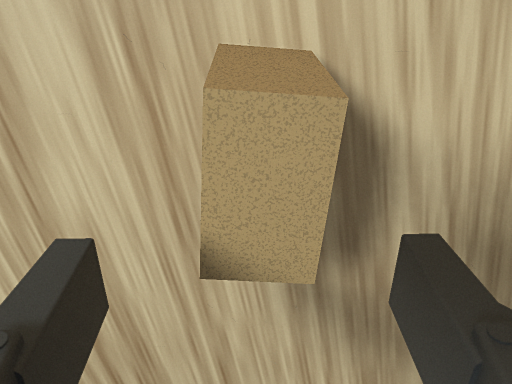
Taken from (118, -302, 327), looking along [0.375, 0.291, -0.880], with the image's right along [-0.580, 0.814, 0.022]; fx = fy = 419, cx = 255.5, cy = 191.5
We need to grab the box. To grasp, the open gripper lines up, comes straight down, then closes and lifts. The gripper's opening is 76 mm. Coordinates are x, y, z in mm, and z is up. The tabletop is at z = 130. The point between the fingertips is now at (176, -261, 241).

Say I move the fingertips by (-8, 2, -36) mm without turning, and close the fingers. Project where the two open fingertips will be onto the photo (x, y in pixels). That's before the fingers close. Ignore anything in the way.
(150, 190) and (381, 187)

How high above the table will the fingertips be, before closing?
75 mm

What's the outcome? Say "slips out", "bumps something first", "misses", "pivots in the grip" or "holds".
slips out

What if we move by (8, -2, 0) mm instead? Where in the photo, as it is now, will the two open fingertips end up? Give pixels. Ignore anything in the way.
(81, 291) and (368, 287)

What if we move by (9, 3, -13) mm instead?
(109, 270) and (365, 266)
